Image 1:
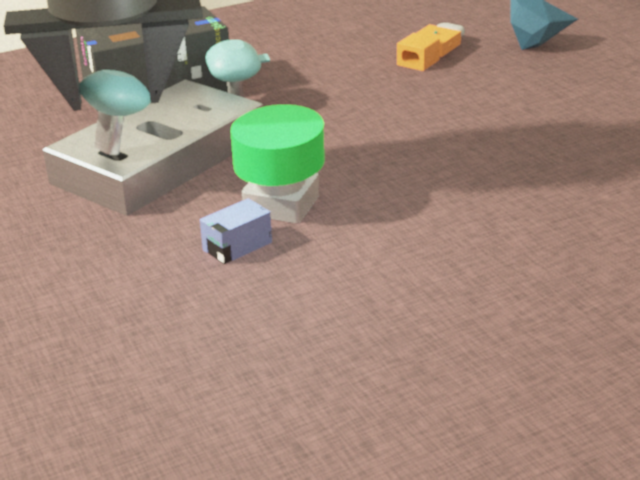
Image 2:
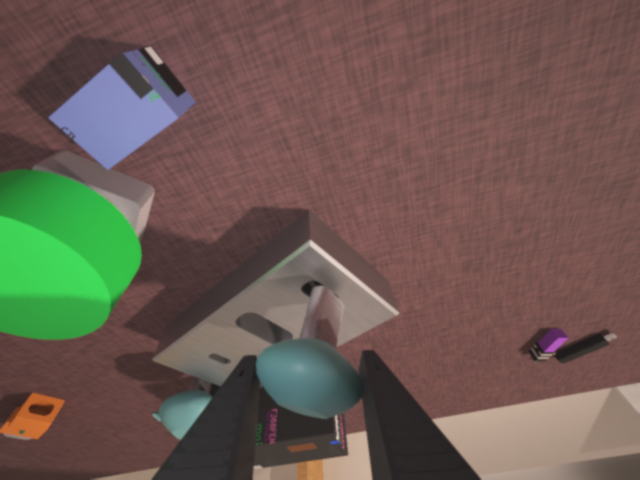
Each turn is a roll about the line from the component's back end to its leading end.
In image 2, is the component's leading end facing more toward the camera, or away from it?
away
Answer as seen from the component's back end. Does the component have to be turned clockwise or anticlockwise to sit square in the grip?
clockwise
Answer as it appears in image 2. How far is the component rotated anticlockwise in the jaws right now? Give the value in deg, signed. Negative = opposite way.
33
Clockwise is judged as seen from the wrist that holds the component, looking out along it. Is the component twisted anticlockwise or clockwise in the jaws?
anticlockwise
